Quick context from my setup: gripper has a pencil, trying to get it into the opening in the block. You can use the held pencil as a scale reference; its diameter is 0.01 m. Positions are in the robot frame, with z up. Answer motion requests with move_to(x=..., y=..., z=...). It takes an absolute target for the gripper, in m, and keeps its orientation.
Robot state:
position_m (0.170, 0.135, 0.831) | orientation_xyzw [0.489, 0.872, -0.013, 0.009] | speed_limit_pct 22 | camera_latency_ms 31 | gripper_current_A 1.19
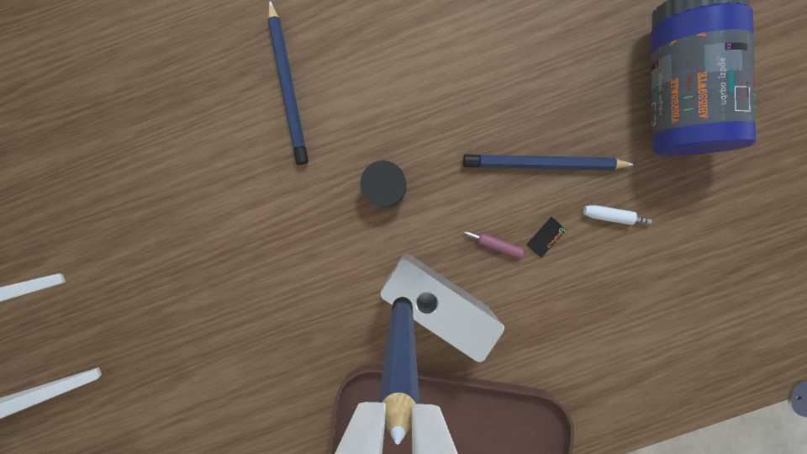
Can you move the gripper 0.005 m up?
move_to(x=0.170, y=0.135, z=0.836)
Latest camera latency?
31 ms
